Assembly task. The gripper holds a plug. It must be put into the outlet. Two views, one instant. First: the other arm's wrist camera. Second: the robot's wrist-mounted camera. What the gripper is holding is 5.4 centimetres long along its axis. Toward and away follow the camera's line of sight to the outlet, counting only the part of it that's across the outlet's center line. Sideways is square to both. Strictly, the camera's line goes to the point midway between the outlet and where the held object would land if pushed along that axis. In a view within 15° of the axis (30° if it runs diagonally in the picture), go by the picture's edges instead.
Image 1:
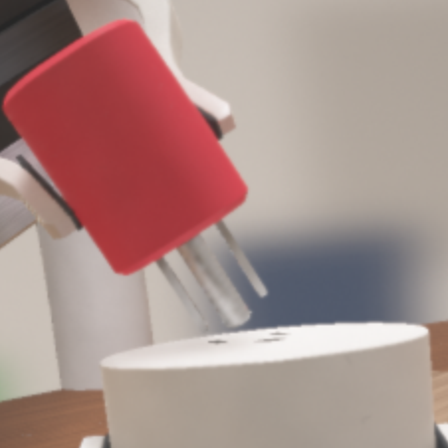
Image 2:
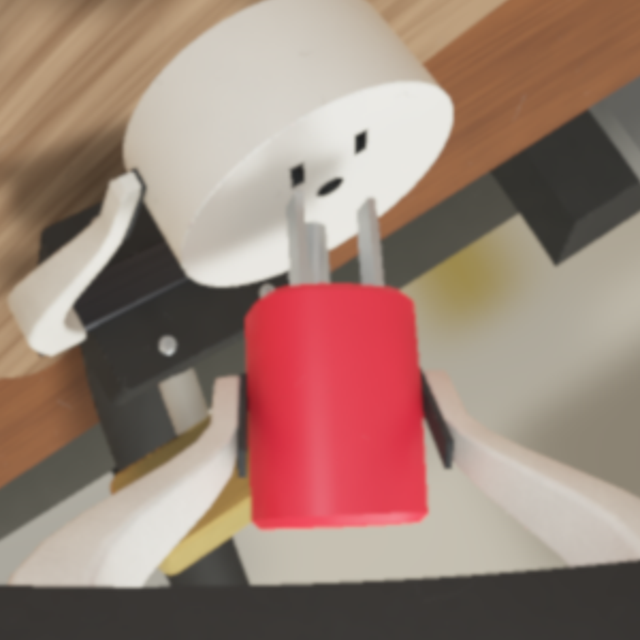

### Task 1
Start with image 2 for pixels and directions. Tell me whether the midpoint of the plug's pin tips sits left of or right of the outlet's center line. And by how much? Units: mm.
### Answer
5.1 mm left
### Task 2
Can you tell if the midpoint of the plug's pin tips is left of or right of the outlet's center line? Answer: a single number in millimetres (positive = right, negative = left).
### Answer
-5.1
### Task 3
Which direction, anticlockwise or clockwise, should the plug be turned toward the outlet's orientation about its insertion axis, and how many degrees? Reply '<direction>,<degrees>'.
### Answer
anticlockwise,17
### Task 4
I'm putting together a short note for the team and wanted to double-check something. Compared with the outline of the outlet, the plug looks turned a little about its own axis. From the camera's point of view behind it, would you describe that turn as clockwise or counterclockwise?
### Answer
Clockwise
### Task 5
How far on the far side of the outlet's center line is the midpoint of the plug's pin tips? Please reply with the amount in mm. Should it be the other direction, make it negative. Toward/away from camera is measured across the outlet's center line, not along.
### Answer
1.4
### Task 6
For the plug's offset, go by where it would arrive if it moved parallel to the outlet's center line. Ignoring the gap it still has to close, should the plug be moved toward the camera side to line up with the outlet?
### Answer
Yes
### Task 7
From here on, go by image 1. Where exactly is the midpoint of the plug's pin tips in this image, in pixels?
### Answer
[236, 315]
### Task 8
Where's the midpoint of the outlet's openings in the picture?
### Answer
[258, 338]
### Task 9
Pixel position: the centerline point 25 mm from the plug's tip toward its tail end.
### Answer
[160, 198]
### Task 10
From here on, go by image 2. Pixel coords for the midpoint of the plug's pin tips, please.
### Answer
[322, 212]
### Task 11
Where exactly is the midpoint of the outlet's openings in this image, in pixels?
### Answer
[329, 172]
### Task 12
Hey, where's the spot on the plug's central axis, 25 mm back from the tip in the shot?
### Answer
[330, 349]
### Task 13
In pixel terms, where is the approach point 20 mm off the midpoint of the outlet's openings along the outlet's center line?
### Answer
[391, 263]
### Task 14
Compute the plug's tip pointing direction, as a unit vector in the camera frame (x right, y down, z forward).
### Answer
[-0.02, -0.98, 0.20]
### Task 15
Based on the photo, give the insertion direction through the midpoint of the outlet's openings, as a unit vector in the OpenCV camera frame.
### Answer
[-0.47, -0.84, 0.26]
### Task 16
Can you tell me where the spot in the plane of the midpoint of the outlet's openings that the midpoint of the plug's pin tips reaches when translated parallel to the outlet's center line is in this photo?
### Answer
[307, 191]
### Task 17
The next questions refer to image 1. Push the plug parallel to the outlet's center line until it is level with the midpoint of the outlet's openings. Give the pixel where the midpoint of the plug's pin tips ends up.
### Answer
[239, 342]
